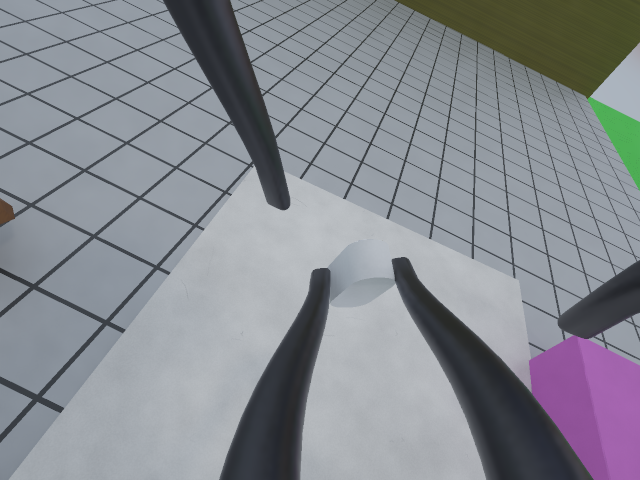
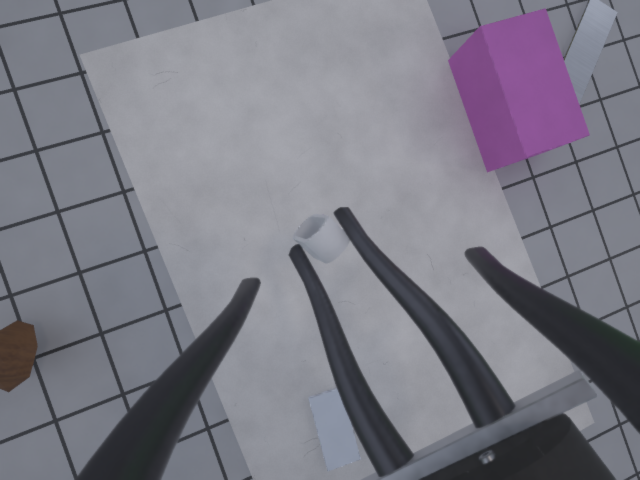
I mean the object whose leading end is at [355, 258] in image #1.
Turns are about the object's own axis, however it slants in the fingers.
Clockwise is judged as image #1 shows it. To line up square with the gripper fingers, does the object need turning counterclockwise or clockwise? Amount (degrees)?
Counterclockwise, 29°
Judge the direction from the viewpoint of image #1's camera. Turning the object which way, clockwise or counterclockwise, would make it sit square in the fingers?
Counterclockwise
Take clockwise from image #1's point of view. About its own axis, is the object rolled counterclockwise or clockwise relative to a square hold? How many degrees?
Clockwise, 29°
